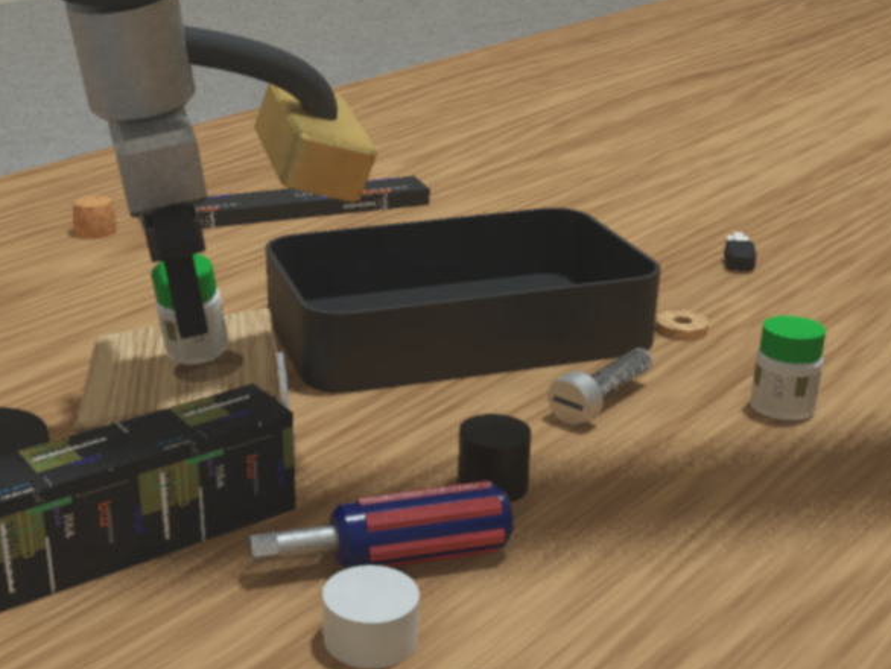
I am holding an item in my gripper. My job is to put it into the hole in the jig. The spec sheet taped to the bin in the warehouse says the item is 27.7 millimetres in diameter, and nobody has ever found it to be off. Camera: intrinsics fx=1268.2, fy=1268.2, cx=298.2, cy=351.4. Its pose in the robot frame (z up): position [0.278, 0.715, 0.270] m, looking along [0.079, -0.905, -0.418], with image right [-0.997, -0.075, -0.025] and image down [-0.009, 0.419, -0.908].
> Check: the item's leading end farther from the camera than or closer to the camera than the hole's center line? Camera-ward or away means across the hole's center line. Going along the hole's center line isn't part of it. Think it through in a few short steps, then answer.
Leading end at (198, 349), hole at (208, 365)
Gap along the axis ≈ 6.3 mm
Pushed straight in, it lands at (201, 362)
Its miss has a component of 5.1 px farther from the camera
Scale that way ≈ 0.95 px/mm
Offset = 5.1 / 0.95 = 5.4 mm
So: Farther
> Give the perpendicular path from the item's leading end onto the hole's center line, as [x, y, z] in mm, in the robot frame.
[-4.0, 4.5, 0.5]
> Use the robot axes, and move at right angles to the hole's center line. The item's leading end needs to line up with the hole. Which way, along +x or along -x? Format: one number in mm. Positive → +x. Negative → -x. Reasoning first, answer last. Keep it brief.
Move right ≈ 2.9 mm, along [-0.96, -0.23, 0.13]
Move farther from the camera ≈ -5.3 mm, along [0.23, -0.97, -0.01]
x: 2.9 × -0.96 + -5.3 × 0.23 = -4.0 mm
So: -4.0
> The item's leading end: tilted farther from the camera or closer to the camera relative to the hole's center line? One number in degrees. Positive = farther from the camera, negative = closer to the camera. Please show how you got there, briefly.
If it were straight, the item would be seen about 66° from end-on
It's seen about 57° from end-on
Its rear end leans 66 - 57 = 9° closer to the camera, so its leading end points farther from the camera
So: +9
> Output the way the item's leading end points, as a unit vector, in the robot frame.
[-0.09, -0.16, -0.98]
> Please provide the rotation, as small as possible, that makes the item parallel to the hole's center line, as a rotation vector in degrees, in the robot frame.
[8, 2, -1]
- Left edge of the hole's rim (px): (173, 373)
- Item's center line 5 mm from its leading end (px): (196, 340)
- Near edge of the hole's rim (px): (211, 380)
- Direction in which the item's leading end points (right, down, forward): [0.13, 0.82, 0.55]
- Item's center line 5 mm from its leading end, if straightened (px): (196, 339)
